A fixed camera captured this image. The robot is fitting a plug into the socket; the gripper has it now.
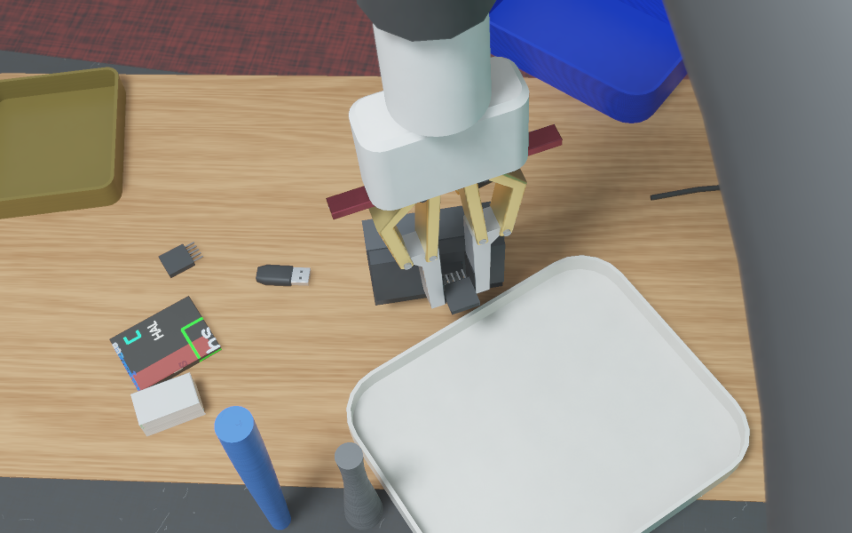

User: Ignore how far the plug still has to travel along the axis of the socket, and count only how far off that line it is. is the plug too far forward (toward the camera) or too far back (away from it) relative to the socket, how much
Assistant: too far forward, 5.6 mm
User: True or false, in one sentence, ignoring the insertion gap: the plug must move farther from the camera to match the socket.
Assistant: True, it must move farther from the camera.
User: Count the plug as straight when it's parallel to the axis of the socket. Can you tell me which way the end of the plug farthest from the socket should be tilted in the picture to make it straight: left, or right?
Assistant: Left
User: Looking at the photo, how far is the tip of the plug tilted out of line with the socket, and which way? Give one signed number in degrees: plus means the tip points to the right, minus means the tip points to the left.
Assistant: -10°
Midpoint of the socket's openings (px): (447, 276)
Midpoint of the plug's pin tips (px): (451, 273)
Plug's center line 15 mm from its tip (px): (459, 292)
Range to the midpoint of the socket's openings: 66.4 cm
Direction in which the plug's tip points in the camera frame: [-0.33, -0.80, 0.51]
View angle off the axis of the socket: 59°
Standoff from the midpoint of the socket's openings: 1.5 mm
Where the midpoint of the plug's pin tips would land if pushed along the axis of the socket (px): (450, 271)
